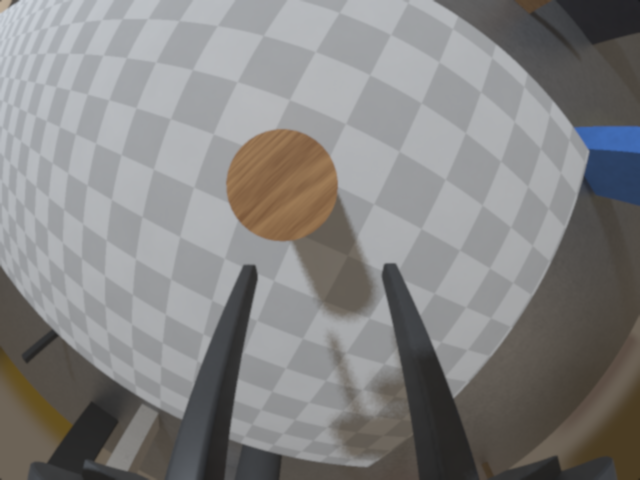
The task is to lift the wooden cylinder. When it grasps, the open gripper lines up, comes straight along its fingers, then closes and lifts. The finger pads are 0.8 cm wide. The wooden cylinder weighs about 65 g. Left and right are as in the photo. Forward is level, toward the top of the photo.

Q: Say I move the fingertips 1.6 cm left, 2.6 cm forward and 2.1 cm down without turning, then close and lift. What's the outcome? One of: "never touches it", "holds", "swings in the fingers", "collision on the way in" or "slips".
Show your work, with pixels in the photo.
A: Open fingertips: [230, 198] and [338, 195]
Their height above the table: 6.0 cm
Way in: clear.
The fingers overlap it by 2.0 cm from their tips.
Width at the pads: 4.1 cm
Once gripped, the pads press on it about 10° from head-on.
Weight: about 65 g
Center of mass: [291, 181]
The pads can hold that.
Answer: holds

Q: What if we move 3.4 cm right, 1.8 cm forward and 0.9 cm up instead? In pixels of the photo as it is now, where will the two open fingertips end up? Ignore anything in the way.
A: [349, 230] and [475, 230]

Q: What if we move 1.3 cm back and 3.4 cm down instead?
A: [273, 267] and [365, 266]

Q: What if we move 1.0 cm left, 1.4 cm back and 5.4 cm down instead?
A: [263, 257] and [344, 256]

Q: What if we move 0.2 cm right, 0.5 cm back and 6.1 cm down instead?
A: [284, 239] and [362, 239]

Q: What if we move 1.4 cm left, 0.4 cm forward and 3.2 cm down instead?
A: [245, 238] and [341, 237]

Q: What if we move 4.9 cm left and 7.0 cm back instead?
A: [191, 378] and [274, 389]

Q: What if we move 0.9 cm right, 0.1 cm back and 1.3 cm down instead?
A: [283, 262] and [394, 261]

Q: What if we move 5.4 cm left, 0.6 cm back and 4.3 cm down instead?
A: [189, 249] and [266, 249]
